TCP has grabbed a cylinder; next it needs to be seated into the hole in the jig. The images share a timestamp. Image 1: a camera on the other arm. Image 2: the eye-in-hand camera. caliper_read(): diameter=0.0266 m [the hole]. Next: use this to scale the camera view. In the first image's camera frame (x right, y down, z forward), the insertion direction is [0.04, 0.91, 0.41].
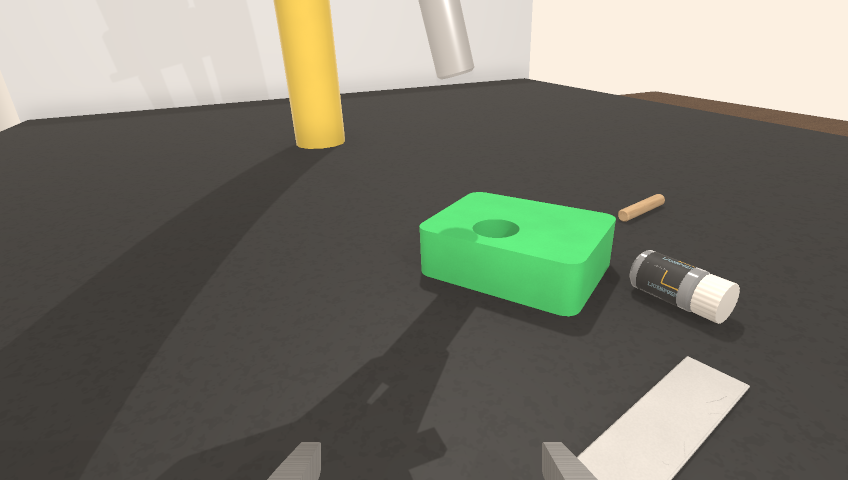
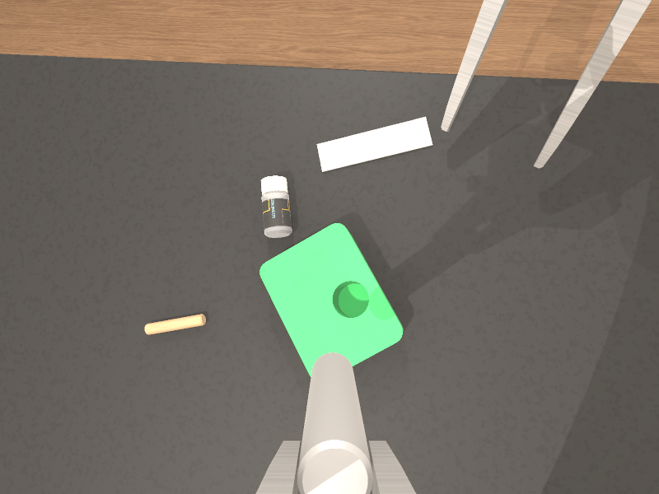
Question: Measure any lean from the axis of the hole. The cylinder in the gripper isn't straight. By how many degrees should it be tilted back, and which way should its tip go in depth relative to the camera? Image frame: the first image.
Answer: 2°, tip away from the camera
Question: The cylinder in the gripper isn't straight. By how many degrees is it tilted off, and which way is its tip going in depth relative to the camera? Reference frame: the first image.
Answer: 2°, tip toward the camera
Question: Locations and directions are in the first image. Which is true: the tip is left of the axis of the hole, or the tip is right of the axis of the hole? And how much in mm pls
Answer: left, 23 mm
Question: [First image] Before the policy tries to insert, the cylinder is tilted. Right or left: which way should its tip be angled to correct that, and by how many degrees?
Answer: Left, 13 degrees
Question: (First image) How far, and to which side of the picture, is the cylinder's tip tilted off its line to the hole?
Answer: 13° to the right
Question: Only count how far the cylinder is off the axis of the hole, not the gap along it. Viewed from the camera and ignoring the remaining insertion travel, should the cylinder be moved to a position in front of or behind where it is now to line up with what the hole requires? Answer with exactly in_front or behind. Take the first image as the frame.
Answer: in_front
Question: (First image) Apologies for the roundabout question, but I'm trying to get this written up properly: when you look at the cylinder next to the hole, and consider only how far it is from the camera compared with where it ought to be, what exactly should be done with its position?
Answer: Move it closer to the camera
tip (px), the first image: (456, 74)
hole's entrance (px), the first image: (495, 228)
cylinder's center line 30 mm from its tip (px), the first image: (443, 19)
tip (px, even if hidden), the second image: (332, 372)
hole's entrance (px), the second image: (350, 299)
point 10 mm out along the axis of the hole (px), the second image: (348, 298)
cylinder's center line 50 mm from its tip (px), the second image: (333, 406)
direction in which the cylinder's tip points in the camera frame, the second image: [0.00, 0.00, 1.00]
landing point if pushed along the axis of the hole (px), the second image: (351, 357)
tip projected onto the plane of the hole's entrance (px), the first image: (457, 206)
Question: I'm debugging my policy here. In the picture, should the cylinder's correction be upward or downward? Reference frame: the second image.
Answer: Upward
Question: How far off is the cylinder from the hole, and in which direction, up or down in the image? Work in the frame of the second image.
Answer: 41 mm down
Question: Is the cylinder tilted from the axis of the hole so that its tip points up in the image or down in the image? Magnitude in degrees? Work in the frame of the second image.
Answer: up, 9°
